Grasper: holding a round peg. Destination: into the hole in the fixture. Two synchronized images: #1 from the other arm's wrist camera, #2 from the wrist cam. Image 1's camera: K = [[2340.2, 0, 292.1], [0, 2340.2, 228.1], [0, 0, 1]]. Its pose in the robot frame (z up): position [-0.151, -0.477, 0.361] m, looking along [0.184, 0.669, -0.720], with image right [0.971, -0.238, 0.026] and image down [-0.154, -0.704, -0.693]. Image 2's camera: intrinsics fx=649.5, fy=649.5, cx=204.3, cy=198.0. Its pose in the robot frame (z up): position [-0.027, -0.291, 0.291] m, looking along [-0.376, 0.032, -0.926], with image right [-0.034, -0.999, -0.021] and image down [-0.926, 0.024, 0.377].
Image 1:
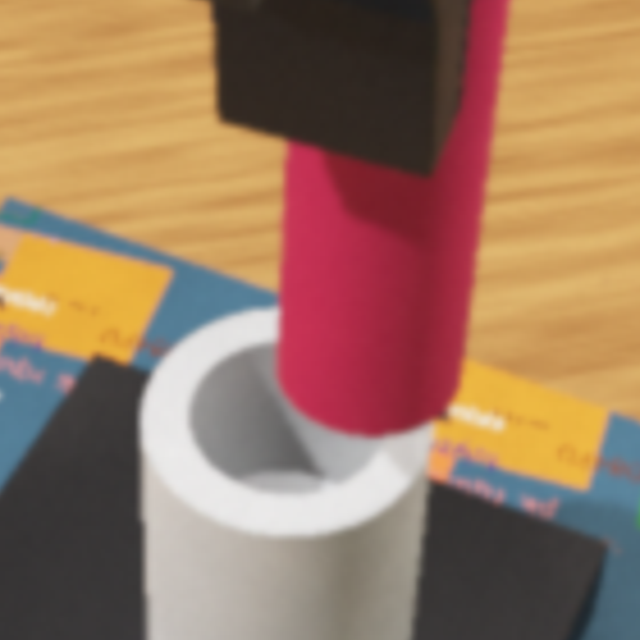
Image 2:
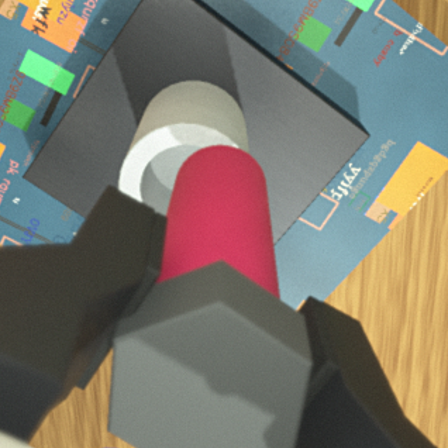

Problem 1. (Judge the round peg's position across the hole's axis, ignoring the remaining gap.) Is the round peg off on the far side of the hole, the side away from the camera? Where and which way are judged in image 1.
No
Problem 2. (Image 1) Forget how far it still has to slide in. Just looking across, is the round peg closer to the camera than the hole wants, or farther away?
closer
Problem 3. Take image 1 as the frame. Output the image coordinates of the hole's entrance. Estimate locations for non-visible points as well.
[287, 415]
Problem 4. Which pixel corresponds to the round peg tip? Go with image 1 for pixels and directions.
[369, 366]
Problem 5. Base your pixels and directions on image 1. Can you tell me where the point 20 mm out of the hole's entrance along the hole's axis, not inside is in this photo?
[291, 318]
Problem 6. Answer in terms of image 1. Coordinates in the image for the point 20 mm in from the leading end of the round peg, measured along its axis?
[378, 257]
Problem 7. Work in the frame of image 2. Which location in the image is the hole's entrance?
[186, 189]
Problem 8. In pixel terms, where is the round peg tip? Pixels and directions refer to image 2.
[220, 188]
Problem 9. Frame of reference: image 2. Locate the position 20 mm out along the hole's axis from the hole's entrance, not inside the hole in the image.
[182, 216]
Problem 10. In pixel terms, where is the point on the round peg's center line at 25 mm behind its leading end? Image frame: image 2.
[217, 227]
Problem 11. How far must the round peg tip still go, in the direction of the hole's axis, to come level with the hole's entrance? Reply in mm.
20.2 mm
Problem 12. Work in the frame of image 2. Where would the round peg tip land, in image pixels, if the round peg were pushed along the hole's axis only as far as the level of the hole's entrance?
[220, 163]
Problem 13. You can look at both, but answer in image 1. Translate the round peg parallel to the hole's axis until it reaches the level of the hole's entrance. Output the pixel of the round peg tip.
[361, 463]
